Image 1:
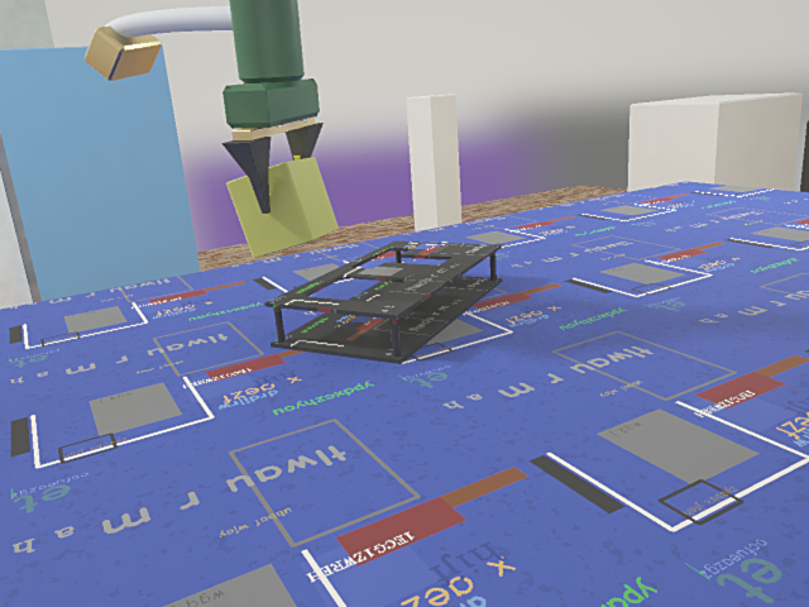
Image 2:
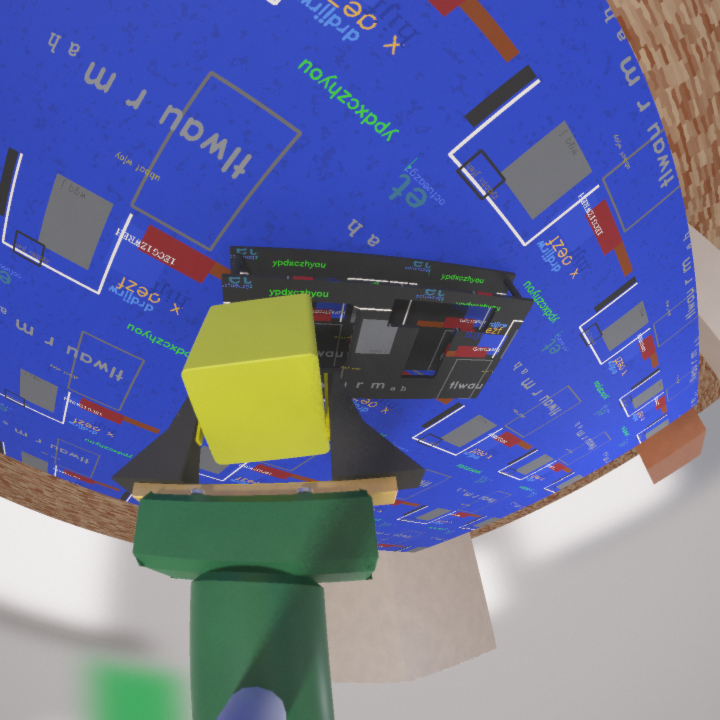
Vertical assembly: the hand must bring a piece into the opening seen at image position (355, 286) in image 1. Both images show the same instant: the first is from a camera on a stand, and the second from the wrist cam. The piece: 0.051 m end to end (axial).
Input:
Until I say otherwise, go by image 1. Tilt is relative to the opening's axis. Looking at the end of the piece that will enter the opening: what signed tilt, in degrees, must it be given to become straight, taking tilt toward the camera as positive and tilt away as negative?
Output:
-9°
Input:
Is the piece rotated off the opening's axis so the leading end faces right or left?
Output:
right
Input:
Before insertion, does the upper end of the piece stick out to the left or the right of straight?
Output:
left
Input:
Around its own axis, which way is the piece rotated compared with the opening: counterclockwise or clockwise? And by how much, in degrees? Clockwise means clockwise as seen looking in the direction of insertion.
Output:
10° counterclockwise
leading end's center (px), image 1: (297, 243)
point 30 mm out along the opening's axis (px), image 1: (351, 244)
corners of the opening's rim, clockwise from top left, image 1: (302, 295), (343, 274), (407, 278), (369, 301)
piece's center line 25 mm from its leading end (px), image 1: (284, 207)
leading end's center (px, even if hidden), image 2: (266, 344)
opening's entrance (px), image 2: (307, 338)
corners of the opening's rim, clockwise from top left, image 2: (261, 301), (359, 306), (345, 370), (262, 367)
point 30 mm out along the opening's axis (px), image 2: (308, 378)
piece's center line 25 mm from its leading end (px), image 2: (263, 374)
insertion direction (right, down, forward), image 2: [-0.12, -0.73, 0.67]
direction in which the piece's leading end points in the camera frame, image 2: [-0.16, -0.53, 0.83]
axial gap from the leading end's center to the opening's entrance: 3.5 cm
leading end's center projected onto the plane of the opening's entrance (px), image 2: (270, 298)
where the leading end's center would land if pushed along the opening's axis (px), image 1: (303, 292)
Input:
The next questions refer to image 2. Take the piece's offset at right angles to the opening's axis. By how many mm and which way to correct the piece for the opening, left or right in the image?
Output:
21 mm right
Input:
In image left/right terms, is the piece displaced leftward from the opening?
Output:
Yes
